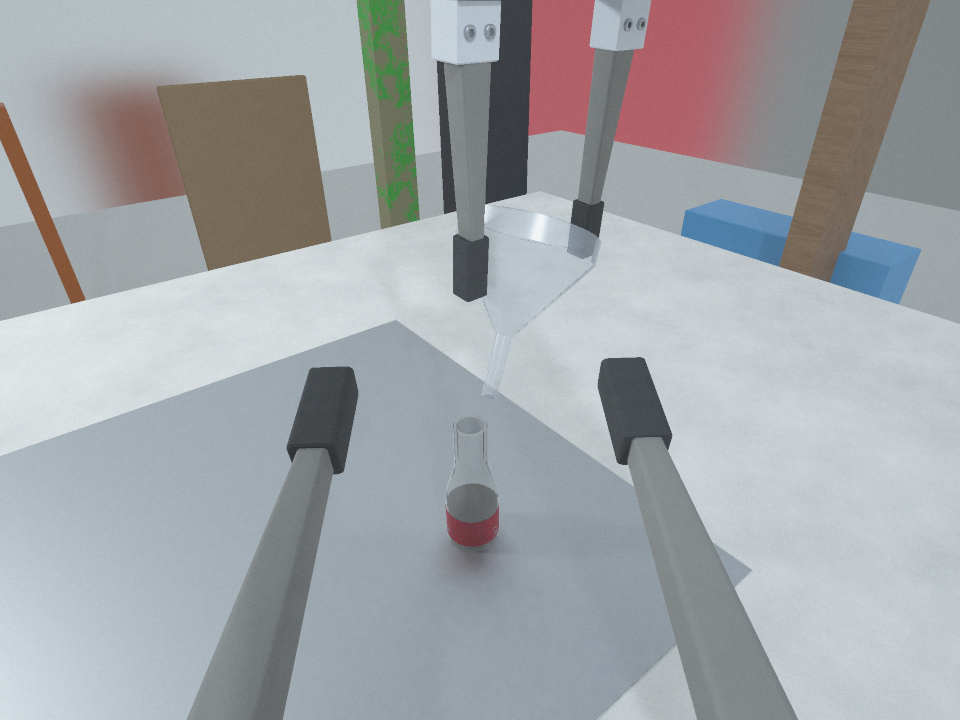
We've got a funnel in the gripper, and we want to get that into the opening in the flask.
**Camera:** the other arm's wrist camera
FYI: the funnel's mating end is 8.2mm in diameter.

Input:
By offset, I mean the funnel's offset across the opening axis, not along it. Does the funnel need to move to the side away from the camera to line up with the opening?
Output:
Yes
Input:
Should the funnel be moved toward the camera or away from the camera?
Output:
away from the camera
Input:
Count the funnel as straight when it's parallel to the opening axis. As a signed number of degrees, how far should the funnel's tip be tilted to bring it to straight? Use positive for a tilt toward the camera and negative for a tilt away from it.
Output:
-29.1°
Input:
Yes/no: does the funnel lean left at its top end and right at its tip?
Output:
no
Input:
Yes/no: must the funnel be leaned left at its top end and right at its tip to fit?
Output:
yes
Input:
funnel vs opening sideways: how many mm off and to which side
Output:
8.7 mm, right
